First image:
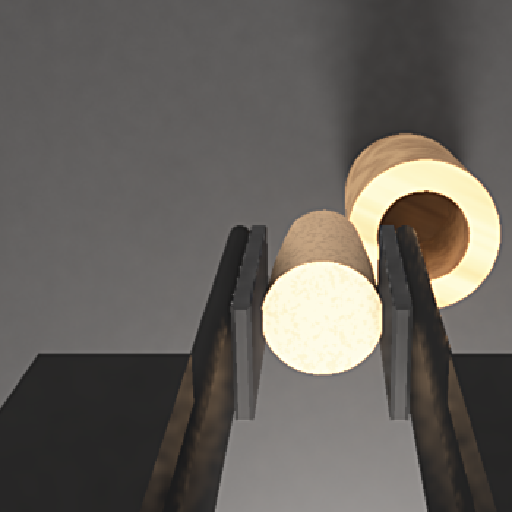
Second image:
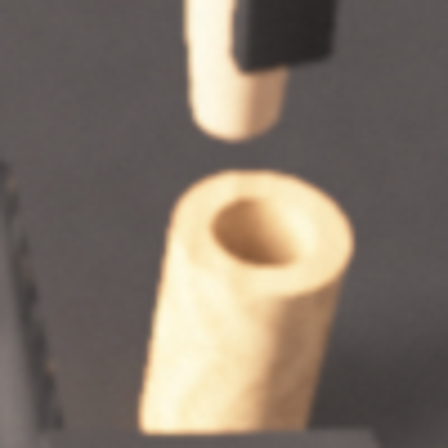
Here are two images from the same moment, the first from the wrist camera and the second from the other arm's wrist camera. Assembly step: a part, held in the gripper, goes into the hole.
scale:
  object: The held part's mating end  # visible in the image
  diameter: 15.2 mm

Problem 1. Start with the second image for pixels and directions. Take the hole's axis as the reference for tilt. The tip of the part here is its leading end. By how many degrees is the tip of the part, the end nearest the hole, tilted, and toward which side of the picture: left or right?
5° to the right

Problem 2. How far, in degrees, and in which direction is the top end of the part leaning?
5° to the left

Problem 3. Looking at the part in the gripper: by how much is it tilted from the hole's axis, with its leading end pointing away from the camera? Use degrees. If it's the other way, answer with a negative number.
3

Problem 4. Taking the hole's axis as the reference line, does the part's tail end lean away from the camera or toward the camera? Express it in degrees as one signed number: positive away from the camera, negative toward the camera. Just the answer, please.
-3

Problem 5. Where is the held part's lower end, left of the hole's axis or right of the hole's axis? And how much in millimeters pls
Left, 7.3 mm

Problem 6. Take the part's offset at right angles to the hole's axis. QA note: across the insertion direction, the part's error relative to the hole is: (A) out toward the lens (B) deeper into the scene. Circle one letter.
B

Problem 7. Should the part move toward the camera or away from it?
toward
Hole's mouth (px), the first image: (423, 236)
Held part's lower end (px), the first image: (323, 247)
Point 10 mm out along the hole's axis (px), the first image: (428, 249)
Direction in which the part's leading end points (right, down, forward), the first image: [0.00, -0.34, 0.94]
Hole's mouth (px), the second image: (261, 232)
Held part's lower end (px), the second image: (237, 109)
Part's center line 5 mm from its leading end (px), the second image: (238, 84)
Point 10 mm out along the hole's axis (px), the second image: (271, 184)
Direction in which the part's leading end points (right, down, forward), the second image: [0.08, 0.68, 0.72]
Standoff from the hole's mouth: 10.2 mm
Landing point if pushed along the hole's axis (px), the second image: (228, 157)
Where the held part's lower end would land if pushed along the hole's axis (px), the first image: (323, 234)

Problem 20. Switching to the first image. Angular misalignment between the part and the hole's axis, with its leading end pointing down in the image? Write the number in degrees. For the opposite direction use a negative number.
-6

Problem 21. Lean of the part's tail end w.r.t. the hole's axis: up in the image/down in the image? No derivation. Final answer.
Down
